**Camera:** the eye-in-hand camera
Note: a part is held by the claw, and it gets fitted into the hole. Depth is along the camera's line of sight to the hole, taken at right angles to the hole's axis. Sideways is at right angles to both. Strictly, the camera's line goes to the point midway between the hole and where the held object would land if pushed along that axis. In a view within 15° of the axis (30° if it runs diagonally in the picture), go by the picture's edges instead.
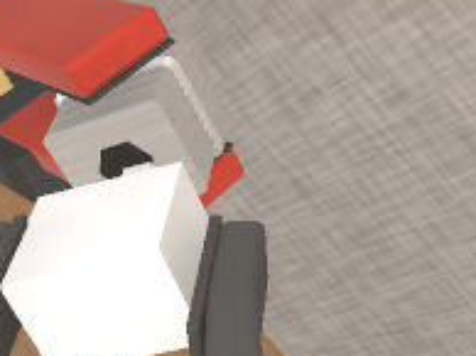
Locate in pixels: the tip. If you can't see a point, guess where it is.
[146, 182]

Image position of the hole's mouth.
[126, 165]

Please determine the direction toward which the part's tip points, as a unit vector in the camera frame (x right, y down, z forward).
[0.00, -0.51, 0.86]

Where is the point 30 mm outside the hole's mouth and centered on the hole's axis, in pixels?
[88, 273]

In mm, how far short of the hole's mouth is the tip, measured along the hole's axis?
8.3 mm

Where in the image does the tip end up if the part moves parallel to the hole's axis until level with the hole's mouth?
[154, 156]

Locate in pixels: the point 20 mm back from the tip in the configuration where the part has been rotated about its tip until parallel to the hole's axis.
[123, 256]

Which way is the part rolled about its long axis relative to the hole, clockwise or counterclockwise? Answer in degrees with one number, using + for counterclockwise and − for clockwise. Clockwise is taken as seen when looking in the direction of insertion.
-5

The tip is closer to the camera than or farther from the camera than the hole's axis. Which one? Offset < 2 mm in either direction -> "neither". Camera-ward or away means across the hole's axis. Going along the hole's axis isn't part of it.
closer

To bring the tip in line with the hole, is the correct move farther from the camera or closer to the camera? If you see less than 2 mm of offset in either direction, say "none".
farther
